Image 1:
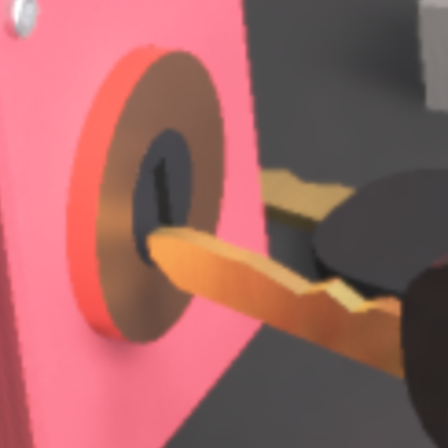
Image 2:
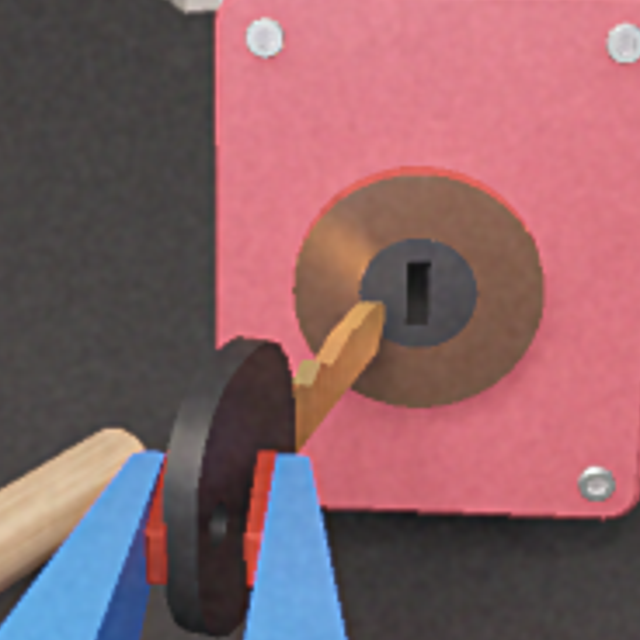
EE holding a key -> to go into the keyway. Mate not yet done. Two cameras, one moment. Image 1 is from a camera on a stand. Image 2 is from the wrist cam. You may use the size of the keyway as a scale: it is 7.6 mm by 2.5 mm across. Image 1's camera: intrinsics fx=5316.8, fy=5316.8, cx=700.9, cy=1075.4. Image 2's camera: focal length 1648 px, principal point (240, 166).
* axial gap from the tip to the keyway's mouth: 1.4 mm
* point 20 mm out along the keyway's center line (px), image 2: (423, 364)
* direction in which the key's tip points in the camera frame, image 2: [0.36, -0.27, 0.89]
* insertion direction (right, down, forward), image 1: [-0.93, -0.20, 0.30]
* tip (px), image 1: (156, 241)
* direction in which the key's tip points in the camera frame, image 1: [-0.79, -0.37, 0.48]
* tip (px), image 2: (375, 311)
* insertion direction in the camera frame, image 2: [0.08, -0.28, 0.96]
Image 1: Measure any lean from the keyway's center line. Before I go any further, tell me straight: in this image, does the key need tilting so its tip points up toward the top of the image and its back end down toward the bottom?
No
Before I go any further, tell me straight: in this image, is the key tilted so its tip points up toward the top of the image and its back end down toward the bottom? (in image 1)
Yes
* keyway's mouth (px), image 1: (162, 197)
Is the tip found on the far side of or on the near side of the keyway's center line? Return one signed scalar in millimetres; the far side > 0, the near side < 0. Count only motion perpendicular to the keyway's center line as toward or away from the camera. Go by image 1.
-2.9
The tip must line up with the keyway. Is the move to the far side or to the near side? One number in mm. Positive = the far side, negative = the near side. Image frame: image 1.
2.9
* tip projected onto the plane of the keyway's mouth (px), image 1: (142, 238)
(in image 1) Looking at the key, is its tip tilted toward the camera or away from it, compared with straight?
away
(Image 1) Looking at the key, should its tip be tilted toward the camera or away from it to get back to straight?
toward
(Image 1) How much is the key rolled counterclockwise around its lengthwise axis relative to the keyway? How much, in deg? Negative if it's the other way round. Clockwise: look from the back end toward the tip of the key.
0.9
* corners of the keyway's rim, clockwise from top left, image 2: (407, 261), (430, 261), (428, 325), (405, 324)
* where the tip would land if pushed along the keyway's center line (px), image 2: (375, 307)
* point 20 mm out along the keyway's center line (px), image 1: (355, 231)
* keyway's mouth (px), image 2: (418, 293)
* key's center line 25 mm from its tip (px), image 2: (302, 400)
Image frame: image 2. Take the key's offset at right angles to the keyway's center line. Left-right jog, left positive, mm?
-4.8 mm
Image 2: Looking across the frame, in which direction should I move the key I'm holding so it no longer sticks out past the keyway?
To the right.
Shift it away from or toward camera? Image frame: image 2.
Toward
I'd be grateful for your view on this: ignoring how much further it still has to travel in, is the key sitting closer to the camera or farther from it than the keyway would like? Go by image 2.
farther
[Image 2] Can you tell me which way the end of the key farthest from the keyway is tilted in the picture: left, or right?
Left
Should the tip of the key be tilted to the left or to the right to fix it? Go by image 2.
The tip should be tilted to the left.
